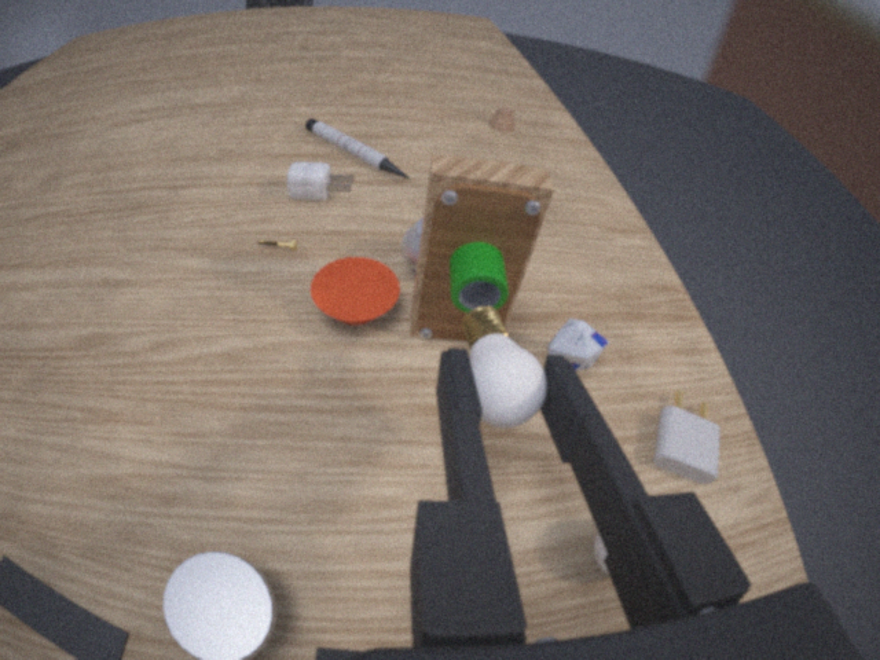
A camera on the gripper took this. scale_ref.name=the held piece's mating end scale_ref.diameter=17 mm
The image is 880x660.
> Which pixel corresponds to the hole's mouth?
(479, 295)

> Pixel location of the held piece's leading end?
(480, 319)

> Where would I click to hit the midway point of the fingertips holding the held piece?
(503, 375)

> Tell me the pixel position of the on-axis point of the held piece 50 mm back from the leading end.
(515, 415)

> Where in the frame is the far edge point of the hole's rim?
(481, 309)

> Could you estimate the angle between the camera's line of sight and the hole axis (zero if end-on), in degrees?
47°

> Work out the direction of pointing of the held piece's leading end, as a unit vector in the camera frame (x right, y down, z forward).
[-0.20, -0.71, 0.67]

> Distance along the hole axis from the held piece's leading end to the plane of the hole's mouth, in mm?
10.8 mm

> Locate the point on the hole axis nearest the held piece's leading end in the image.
(481, 314)

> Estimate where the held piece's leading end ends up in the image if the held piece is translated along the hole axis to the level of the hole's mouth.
(478, 301)

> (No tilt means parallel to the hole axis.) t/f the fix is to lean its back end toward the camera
false

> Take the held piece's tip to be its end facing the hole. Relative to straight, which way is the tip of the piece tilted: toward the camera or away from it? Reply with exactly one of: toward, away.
away

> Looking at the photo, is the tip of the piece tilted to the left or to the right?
To the left.

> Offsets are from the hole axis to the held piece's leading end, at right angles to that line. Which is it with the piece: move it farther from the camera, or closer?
Move it closer to the camera, 3.3 mm.

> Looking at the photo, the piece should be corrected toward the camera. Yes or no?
Yes

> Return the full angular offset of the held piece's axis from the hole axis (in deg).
11°
